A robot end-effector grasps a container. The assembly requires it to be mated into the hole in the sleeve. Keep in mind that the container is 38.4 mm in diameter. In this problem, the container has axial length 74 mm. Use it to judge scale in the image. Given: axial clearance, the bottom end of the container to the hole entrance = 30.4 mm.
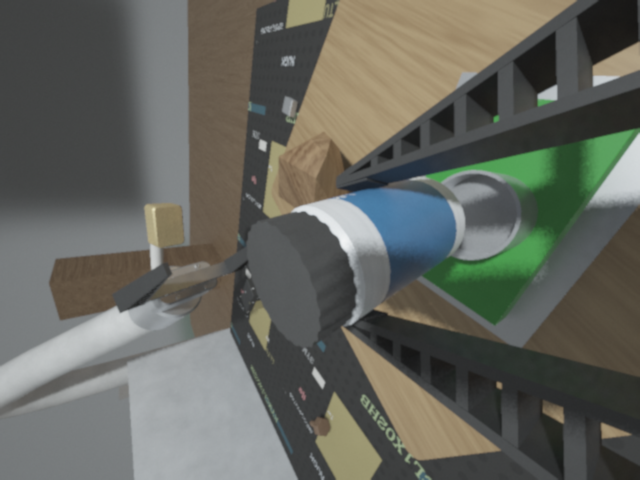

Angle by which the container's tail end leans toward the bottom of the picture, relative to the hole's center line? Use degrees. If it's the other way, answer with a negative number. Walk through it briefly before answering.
Leading end at (420, 220)
50 mm back along its center line: (340, 256)
If it were straight, that would be at (336, 228)
The difference has a component of 29.1 px toward the bottom of the picture
At about 3.04 px/mm, that's 29.1 / 3.04 = 9.6 mm
Its tail end leans asin(9.6 / 50) = 11° that way, so its leading end points toward the top of the picture
=> 11

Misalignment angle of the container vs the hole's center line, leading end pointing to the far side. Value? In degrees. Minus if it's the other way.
0

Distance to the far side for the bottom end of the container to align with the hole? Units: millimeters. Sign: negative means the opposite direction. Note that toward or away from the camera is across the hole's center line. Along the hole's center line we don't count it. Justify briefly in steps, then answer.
Leading end at (420, 220), hole at (466, 215)
Gap along the axis ≈ 30.4 mm
Pushed straight in, it lands at (453, 217)
Its miss has a component of 12.9 px to the far side
Scale that way ≈ 2.06 px/mm
Offset = 12.9 / 2.06 = 6.3 mm
=> -6.3
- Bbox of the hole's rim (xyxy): [427, 173, 516, 256]
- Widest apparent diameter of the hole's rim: 90 px
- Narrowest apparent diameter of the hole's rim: 82 px
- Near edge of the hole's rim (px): (516, 211)
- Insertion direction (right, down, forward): [0.79, -0.10, 0.60]
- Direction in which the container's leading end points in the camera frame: [0.76, -0.29, 0.58]
